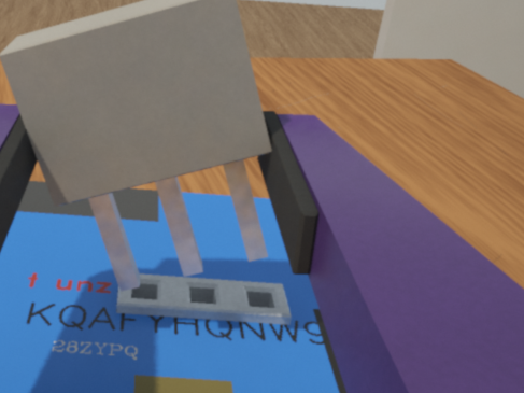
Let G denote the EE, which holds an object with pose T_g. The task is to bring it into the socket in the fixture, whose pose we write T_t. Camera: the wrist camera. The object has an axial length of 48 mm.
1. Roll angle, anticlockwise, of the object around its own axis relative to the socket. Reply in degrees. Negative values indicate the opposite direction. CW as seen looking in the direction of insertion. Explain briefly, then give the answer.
Across its leading end, its midline runs from [121, 286] to [266, 251]
Matched to the socket, that would run from [121, 286] to [266, 251]
So it's rolled about 0°
So: 0
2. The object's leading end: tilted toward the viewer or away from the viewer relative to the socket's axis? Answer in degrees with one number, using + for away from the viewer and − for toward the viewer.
-2
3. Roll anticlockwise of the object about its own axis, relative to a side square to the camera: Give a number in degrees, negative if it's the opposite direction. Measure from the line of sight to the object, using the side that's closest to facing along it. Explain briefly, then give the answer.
Across its leading end, its midline runs from [121, 286] to [266, 251]
Square to the camera, that would run from [121, 290] to [265, 247]
So it's rolled about 7° clockwise
So: -7
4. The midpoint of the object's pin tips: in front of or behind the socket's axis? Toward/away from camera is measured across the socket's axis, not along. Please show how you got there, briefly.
Leading end at [193, 269], socket at [203, 292]
Gap along the axis ≈ 12.9 mm
Pushed straight in, it lands at [186, 324]
Its miss has a component of 34.0 px toward the viewer
Scale that way ≈ 3.16 px/mm
Offset = 34.0 / 3.16 = 10.8 mm
So: In front
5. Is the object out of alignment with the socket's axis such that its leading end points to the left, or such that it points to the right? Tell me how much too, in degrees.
Right, 21°
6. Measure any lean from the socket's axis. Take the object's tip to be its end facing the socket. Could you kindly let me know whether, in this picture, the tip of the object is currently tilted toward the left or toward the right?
The tip is tilted toward the right.
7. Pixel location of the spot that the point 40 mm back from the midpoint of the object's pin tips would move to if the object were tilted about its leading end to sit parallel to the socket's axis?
[220, 60]
